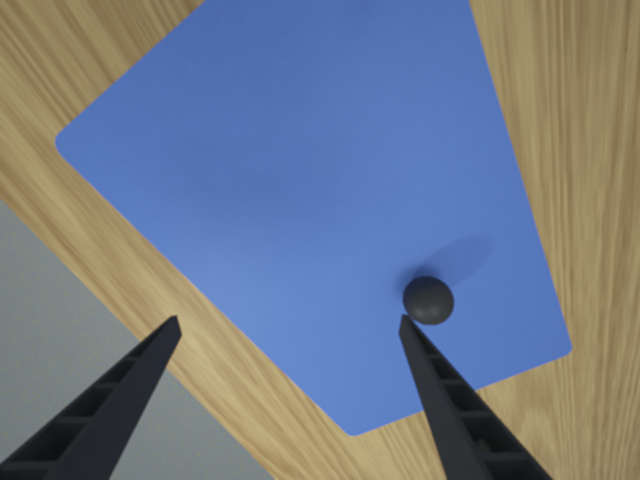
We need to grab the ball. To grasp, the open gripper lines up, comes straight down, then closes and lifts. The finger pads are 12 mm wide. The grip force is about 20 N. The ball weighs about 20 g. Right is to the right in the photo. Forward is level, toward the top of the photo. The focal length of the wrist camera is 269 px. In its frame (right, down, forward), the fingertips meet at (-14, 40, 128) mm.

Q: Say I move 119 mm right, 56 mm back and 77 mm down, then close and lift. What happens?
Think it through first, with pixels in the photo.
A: Open fingertips: (382, 308) and (506, 307)
Their height above the table: 23 mm
Way in: clear.
The fingers overlap it by 17 mm from their tips.
Width at the pads: 38 mm
Once gripped, the pads press on it about 10° from head-on.
Weight: about 20 g
Center of mass: (427, 300), 5 mm horizontally from the middle of where it's gripped
The pads can hold that.
Answer: It's held firmly, and lifts cleanly.
